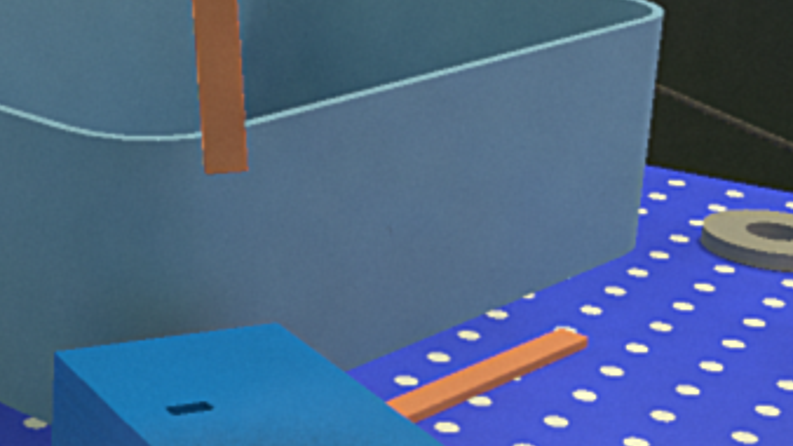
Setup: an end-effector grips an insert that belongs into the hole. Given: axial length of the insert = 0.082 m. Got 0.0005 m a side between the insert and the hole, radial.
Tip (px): [226, 171]
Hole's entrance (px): [189, 408]
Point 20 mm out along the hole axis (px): [195, 300]
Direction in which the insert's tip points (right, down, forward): [0.09, 0.96, 0.27]
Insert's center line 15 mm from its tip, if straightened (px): [230, 84]

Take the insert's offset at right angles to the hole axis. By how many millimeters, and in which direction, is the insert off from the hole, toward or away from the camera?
2.0 mm away from the camera

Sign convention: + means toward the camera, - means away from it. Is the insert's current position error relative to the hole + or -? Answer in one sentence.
The error is -.

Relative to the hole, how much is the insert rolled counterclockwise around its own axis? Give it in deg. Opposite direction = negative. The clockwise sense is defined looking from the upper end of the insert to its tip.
-22
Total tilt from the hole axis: 7 deg
